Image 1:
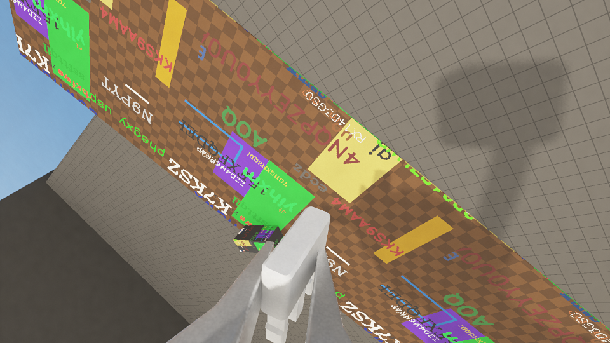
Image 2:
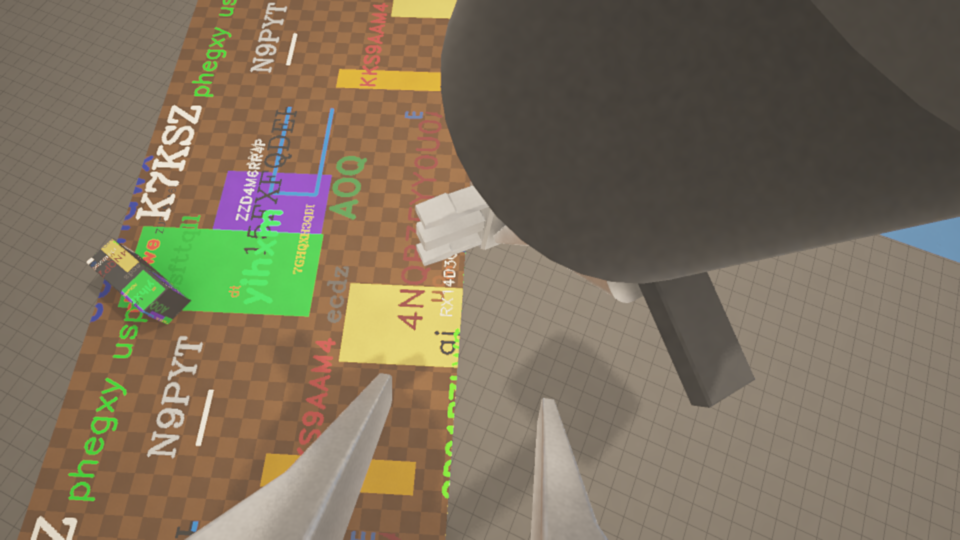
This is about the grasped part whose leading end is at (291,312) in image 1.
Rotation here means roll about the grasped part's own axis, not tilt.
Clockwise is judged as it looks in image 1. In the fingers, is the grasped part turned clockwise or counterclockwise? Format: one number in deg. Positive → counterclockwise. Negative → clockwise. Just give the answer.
-17
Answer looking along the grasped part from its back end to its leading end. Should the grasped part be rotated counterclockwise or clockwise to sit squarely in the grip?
Counterclockwise
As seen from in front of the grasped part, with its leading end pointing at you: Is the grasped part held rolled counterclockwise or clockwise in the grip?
Counterclockwise
